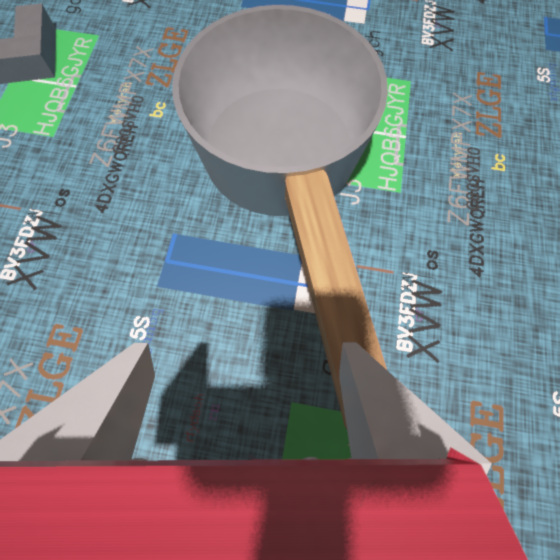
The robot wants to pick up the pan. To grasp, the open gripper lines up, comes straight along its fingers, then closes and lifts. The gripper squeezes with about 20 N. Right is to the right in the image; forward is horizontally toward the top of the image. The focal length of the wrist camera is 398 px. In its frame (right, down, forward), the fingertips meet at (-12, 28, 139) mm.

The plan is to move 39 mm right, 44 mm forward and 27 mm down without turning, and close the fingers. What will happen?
The fingers miss it, and close on air.

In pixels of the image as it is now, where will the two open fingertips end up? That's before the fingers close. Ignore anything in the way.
(266, 268) and (411, 268)

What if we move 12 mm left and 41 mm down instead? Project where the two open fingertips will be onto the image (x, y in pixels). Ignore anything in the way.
(151, 372) and (299, 372)

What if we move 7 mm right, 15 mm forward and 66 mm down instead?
(205, 349) and (332, 348)

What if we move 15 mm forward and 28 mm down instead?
(174, 333) and (328, 333)

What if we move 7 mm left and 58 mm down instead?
(172, 376) and (308, 376)

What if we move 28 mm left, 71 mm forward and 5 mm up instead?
(97, 177) and (263, 177)

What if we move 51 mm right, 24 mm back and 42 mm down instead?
(293, 429) and (447, 428)

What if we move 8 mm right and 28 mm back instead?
(165, 446) and (368, 445)

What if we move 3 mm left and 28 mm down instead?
(164, 369) and (322, 368)
